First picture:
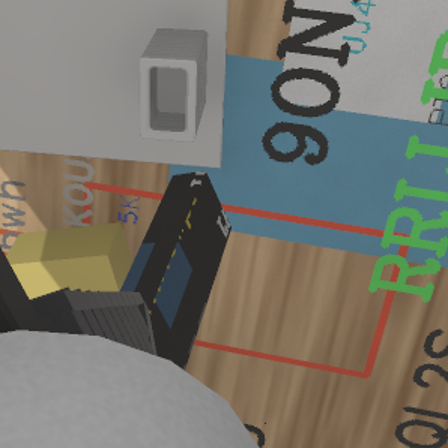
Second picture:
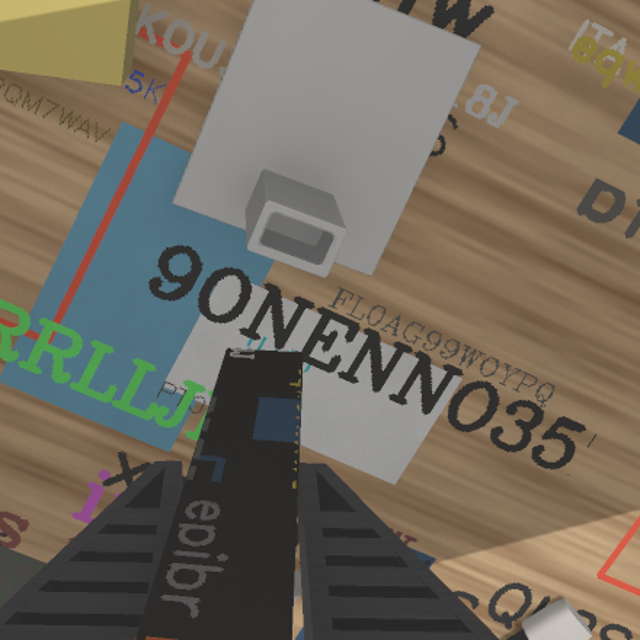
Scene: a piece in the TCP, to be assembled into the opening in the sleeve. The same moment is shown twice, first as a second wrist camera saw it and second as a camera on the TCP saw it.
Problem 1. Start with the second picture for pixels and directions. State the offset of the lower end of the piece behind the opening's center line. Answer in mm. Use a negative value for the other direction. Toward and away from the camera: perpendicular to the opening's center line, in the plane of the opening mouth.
9.8
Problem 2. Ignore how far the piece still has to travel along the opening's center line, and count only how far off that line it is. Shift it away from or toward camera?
Toward
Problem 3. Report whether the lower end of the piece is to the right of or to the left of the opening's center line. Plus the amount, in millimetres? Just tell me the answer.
12.4 mm left
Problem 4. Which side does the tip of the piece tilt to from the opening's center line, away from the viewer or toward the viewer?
Away
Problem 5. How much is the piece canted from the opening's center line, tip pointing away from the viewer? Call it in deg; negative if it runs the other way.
12
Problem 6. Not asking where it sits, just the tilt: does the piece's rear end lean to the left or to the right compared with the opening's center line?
Left
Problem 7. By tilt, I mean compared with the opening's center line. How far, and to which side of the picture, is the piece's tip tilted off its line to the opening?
5° to the right
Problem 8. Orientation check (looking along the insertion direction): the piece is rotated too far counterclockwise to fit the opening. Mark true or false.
True
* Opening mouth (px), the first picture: (167, 101)
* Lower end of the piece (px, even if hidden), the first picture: (202, 201)
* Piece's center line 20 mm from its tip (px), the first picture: (178, 264)
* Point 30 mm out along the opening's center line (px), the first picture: (146, 151)
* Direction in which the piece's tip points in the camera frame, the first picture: [0.32, -0.58, 0.75]
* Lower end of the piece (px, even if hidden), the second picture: (264, 367)
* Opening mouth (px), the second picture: (297, 240)
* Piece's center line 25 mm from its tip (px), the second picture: (254, 424)
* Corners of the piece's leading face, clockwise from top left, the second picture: (229, 349), (300, 353), (299, 386), (228, 381)
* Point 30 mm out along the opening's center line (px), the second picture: (309, 295)
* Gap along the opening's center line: 40.6 mm
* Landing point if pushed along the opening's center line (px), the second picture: (257, 279)
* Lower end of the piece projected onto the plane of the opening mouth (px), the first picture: (220, 124)
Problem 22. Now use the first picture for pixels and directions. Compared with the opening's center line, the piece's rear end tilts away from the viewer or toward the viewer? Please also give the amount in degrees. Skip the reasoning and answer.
12° away
